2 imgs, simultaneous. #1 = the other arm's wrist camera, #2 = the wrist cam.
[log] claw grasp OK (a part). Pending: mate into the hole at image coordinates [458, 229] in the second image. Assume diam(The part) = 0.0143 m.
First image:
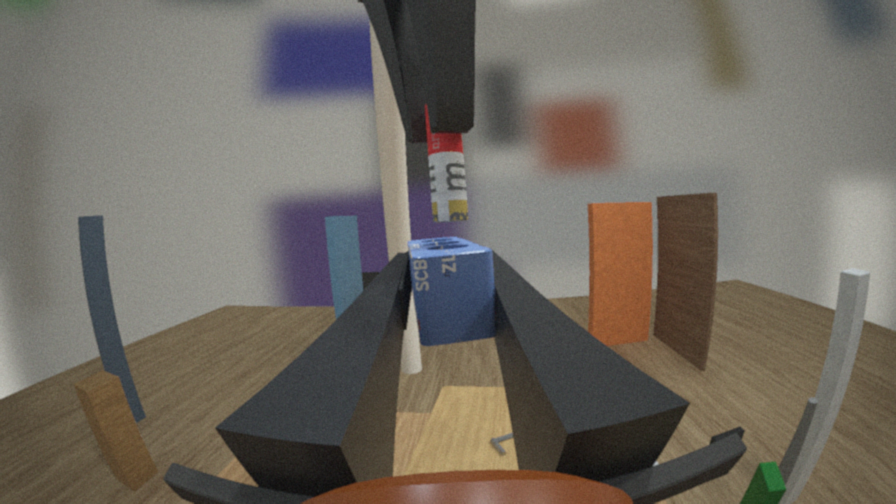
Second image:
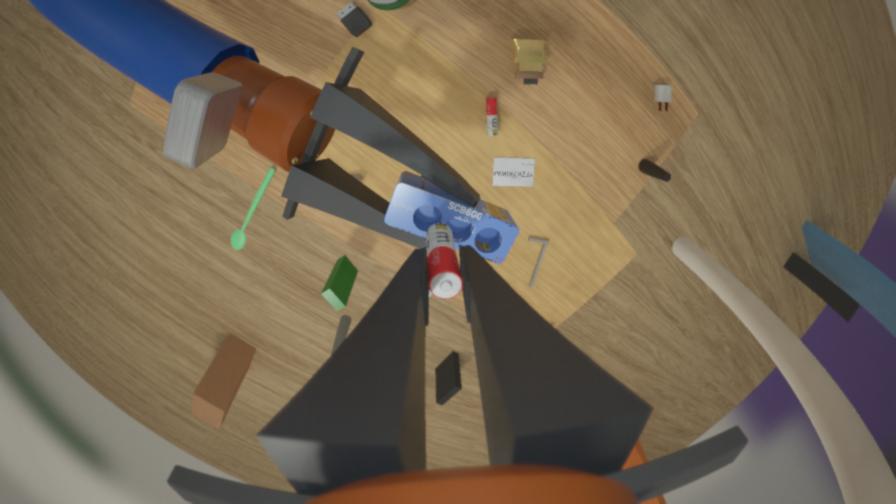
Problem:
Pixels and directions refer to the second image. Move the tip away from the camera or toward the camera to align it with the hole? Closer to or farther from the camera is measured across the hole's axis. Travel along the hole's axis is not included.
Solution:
Away
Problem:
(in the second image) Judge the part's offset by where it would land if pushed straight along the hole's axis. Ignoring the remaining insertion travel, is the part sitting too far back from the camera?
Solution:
No.
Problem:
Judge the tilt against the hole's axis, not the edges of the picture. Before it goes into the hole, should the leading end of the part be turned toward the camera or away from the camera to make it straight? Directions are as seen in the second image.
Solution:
away
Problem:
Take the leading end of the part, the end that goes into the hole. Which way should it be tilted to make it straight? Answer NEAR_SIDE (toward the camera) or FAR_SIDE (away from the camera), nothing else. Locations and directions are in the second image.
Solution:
FAR_SIDE
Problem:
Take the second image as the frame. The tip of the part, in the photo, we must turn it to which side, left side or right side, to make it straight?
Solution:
right
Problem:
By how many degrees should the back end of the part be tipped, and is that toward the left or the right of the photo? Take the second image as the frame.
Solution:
2°, toward the left.
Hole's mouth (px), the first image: (441, 243)
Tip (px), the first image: (450, 221)
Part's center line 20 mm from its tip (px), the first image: (447, 172)
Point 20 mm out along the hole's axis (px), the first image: (437, 197)
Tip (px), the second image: (439, 234)
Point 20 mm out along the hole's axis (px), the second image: (461, 244)
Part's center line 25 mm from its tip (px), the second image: (442, 256)
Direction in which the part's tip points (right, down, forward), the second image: [-0.08, -0.47, 0.88]
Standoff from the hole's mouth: 9.3 mm
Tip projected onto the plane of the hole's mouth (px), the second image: (438, 228)
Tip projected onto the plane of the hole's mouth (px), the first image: (452, 244)
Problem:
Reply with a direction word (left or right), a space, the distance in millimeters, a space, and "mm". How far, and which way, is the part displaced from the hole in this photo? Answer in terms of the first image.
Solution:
right 4.6 mm
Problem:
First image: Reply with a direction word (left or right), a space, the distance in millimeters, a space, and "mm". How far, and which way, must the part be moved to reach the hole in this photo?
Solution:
left 4.6 mm
